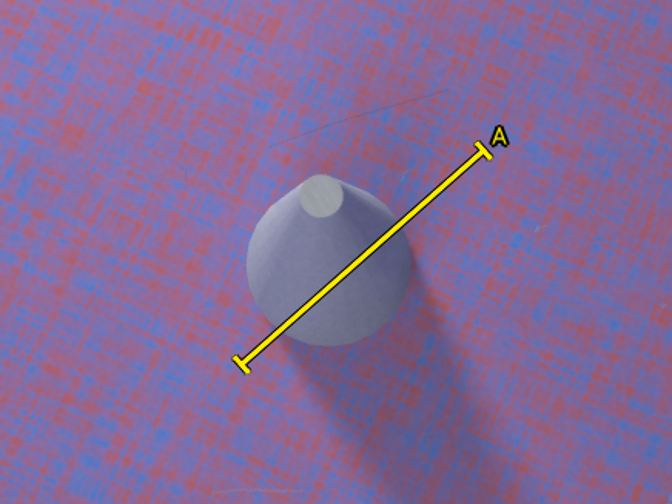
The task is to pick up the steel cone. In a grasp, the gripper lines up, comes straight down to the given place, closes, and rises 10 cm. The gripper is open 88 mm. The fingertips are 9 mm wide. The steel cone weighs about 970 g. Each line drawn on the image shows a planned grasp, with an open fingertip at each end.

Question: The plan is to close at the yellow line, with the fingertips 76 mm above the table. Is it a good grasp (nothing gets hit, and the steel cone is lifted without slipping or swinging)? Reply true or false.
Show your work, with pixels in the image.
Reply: Open fingertips: (241, 364) and (483, 150)
Way in: clear.
The fingers overlap it by 10 mm from their tips.
They meet a corner or a slope.
That's too steep for friction to hold.
Answer: false
